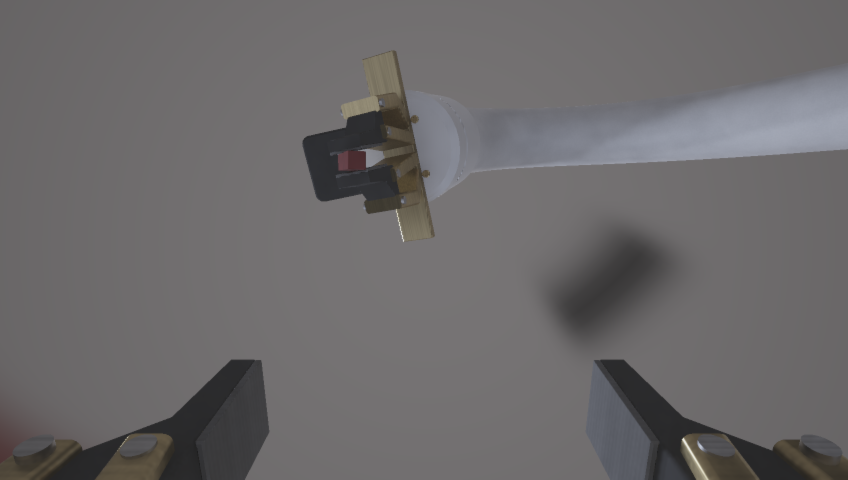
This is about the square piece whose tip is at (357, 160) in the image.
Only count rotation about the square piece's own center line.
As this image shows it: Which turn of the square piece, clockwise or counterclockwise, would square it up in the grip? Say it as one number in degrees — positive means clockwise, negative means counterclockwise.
-14

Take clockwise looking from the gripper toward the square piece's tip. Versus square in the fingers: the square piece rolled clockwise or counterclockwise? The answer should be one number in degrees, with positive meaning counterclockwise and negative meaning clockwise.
14

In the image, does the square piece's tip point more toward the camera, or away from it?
toward

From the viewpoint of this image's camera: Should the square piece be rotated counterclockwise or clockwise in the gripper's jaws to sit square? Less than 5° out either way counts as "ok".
counterclockwise

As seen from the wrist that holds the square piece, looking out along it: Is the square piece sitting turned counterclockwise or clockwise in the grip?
counterclockwise
